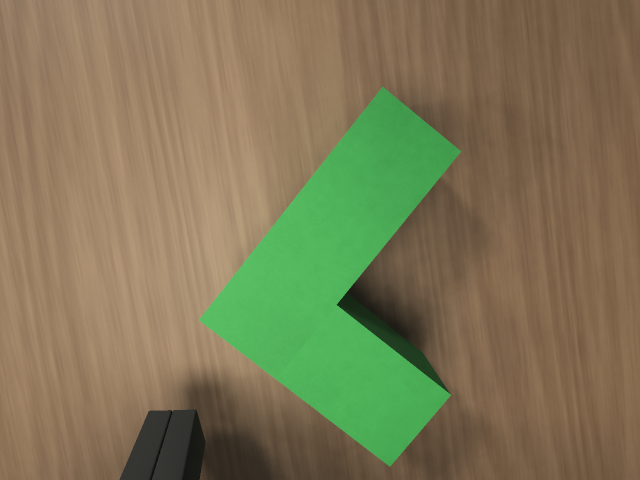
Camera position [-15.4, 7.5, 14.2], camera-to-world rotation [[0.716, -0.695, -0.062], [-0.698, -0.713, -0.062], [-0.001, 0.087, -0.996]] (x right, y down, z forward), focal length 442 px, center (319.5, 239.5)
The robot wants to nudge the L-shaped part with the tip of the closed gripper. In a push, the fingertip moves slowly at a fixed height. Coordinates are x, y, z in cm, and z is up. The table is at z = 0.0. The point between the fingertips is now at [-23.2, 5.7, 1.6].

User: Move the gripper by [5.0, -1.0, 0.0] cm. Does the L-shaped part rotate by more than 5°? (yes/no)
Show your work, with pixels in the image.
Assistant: The push goes from [177, 427] to [320, 336].
In the image, it goes mostly right.
The center of mass is at [337, 278].
The push's line passes below the center of mass.
Pushing right, below the center of mass, turns it counterclockwise.
Answer: yes

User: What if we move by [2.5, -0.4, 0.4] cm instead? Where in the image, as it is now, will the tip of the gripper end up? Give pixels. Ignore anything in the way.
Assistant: [243, 384]
